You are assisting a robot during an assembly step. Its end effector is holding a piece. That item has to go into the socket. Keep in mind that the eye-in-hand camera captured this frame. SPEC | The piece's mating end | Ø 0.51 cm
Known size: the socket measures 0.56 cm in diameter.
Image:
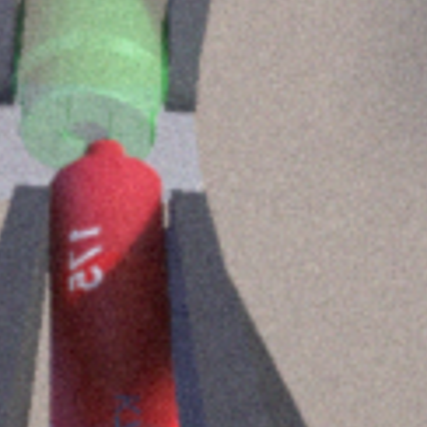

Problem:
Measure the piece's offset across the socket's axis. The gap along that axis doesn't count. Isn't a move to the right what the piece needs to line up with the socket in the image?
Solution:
No

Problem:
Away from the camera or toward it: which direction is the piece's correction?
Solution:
Away from the camera.

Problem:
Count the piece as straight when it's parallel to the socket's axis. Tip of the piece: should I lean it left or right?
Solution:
Right.
